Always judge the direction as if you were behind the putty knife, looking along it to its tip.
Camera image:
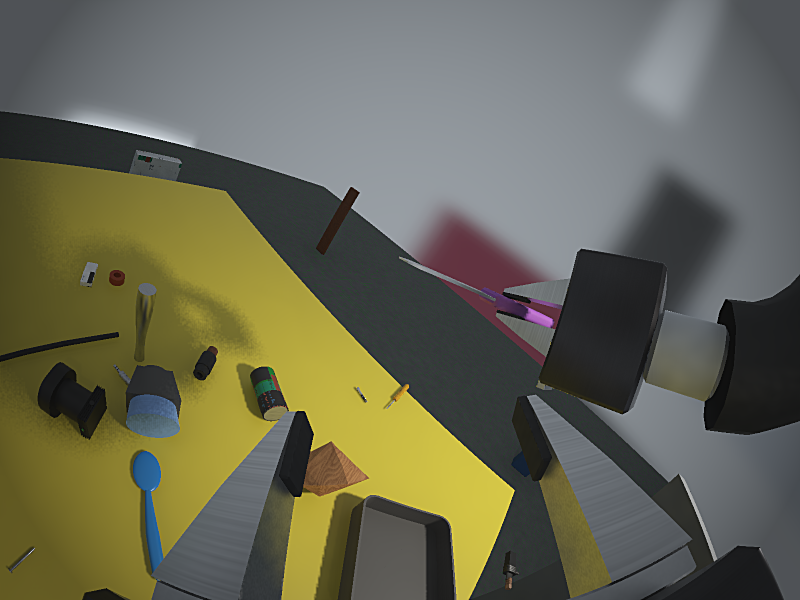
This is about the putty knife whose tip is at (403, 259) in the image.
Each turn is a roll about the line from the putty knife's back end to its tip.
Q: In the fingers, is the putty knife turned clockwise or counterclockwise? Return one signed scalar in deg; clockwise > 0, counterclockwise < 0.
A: -10

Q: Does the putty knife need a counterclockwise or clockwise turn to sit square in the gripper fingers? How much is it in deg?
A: clockwise, 10°
